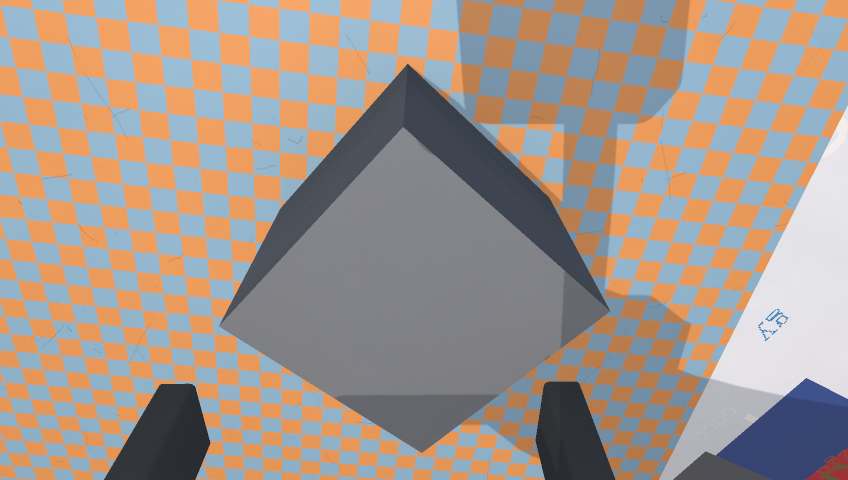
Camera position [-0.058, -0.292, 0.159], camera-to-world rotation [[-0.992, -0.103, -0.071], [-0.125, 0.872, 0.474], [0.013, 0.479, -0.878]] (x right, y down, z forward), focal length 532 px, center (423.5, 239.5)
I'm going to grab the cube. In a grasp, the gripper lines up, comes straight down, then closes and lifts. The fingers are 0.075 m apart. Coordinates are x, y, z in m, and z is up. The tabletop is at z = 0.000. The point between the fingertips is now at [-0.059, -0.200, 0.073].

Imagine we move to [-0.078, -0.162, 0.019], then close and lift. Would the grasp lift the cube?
No

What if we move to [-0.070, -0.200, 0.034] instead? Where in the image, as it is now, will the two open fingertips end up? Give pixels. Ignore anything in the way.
[291, 315] and [550, 314]
